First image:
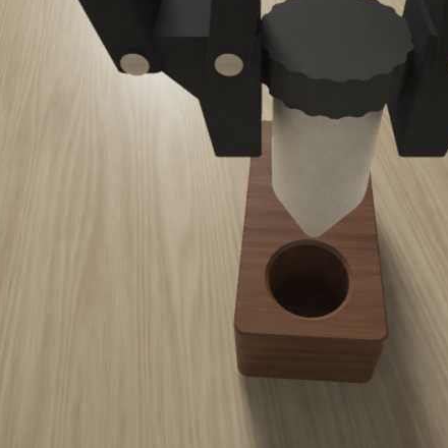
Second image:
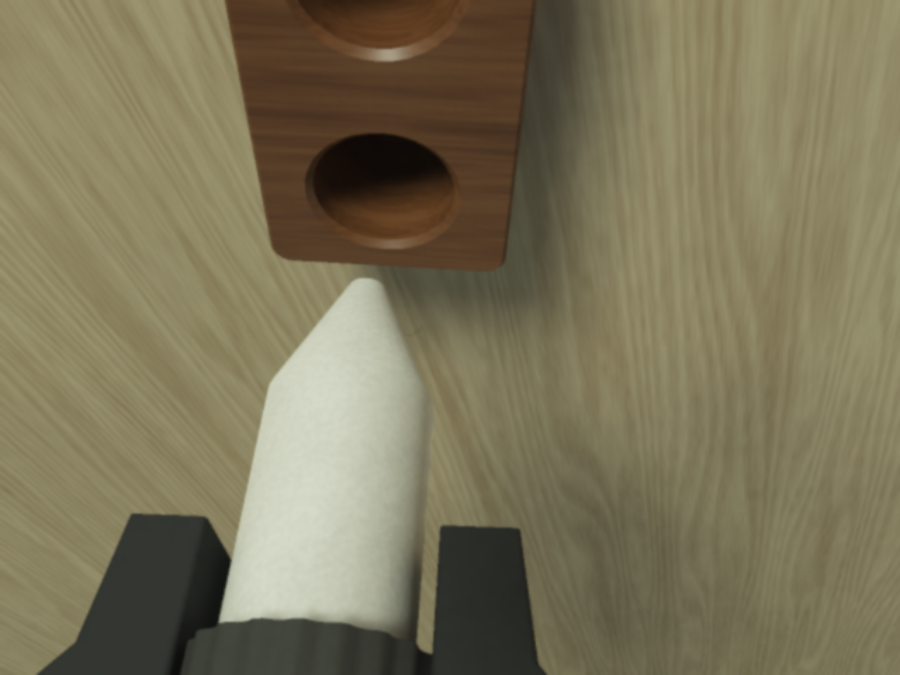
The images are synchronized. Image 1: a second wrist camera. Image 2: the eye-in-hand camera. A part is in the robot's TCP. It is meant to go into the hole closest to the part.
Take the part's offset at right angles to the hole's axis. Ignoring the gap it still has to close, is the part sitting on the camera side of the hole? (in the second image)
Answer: Yes

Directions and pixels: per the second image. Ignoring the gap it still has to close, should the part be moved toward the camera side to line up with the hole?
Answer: No

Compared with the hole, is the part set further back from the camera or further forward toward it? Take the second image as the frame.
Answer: Further forward
